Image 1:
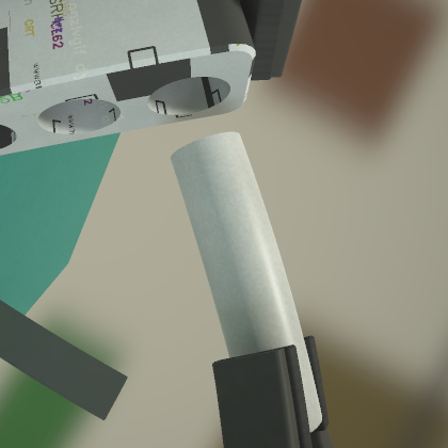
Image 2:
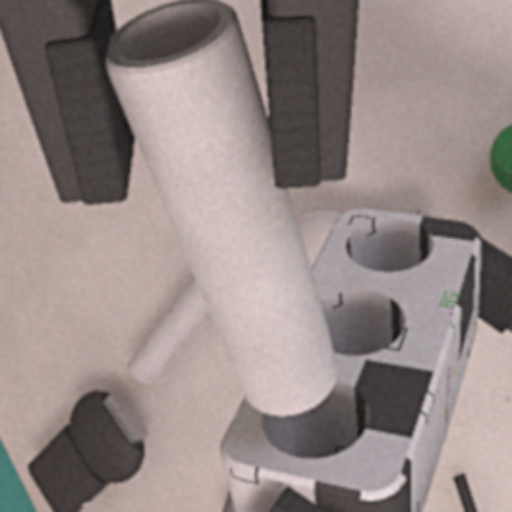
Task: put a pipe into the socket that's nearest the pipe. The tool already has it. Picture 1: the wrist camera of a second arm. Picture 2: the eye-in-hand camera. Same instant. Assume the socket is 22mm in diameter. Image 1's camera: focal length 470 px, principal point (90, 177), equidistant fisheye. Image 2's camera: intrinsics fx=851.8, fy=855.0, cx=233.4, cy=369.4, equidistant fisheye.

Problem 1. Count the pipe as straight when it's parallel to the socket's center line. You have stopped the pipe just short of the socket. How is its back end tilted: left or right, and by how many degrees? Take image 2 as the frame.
Left, 6°

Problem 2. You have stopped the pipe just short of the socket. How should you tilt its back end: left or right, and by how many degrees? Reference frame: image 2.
Right, 6°

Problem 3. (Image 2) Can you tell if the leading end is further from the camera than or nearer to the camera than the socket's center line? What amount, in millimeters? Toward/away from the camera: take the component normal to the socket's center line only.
0.0 mm

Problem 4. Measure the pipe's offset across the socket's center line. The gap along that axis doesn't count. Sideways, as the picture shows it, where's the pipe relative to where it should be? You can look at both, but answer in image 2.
Too far left

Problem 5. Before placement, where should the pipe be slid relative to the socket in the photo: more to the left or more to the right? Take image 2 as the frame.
It should be slid more to the right.

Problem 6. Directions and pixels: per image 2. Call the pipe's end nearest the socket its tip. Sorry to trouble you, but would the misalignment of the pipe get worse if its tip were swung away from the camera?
Yes

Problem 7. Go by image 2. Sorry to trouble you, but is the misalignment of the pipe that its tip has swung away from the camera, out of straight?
Yes

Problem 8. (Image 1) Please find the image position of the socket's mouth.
(189, 97)

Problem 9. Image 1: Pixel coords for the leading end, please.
(205, 147)

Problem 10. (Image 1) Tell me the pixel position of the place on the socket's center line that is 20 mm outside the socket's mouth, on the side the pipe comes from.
(204, 170)

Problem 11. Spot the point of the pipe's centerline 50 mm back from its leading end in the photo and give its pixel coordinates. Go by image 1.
(263, 337)

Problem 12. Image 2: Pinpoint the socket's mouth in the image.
(315, 416)

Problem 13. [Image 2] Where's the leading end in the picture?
(289, 375)

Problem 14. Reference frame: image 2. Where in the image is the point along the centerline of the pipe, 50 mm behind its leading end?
(218, 173)

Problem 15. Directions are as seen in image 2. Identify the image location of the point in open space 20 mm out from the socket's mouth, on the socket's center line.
(305, 345)

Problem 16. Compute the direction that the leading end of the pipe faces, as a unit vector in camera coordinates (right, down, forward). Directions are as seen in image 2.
[0.26, 0.61, 0.75]

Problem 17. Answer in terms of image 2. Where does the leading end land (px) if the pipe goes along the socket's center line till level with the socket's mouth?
(296, 419)

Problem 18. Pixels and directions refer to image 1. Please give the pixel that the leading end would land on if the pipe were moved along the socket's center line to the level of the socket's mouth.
(195, 101)

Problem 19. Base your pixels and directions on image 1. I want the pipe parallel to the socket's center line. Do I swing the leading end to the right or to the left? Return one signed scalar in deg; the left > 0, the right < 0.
-8

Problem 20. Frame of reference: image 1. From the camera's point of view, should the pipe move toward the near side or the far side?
Toward the near side.
